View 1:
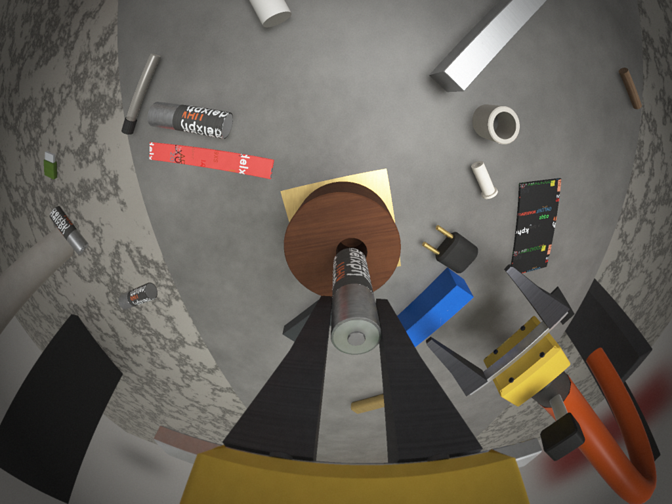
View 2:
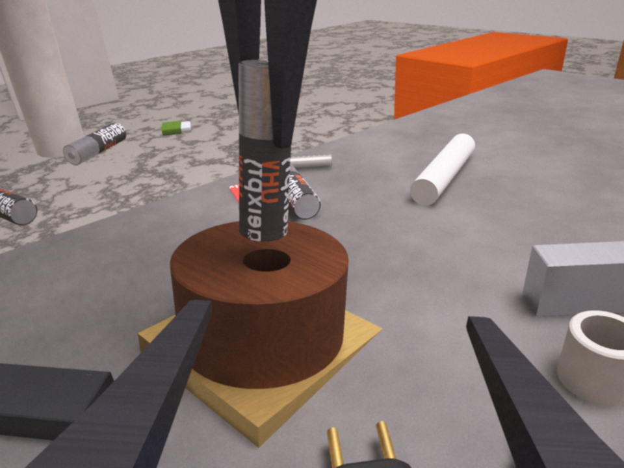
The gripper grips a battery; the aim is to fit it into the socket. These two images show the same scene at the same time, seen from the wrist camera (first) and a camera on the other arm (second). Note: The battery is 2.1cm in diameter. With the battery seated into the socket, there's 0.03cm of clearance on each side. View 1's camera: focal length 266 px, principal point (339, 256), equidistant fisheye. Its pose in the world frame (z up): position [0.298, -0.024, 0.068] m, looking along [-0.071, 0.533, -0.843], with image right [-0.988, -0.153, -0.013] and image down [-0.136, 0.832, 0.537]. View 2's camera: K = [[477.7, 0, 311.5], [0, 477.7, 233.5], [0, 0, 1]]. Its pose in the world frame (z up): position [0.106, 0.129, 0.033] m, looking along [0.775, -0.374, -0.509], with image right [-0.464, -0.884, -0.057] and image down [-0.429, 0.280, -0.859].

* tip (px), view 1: (350, 263)
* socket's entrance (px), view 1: (351, 252)
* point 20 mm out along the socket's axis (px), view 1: (351, 266)
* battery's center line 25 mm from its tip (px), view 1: (351, 282)
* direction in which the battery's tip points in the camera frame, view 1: [0.00, -0.41, 0.91]
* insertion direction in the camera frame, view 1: [0.04, -0.43, 0.90]
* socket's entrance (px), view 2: (266, 259)
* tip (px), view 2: (263, 231)
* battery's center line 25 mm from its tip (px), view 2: (264, 177)
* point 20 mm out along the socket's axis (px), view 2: (266, 219)
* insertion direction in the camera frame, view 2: [-0.03, 0.90, 0.43]
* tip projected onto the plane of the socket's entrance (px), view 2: (263, 259)
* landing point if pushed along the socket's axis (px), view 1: (350, 253)

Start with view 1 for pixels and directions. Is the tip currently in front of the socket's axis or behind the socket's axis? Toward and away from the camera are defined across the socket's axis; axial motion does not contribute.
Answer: behind

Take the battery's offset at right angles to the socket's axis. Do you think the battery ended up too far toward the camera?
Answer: No

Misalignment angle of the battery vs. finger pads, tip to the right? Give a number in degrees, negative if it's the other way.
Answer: -2

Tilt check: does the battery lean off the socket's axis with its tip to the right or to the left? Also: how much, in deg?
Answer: 2° left

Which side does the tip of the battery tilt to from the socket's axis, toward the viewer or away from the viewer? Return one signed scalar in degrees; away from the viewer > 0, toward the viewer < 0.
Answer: 1
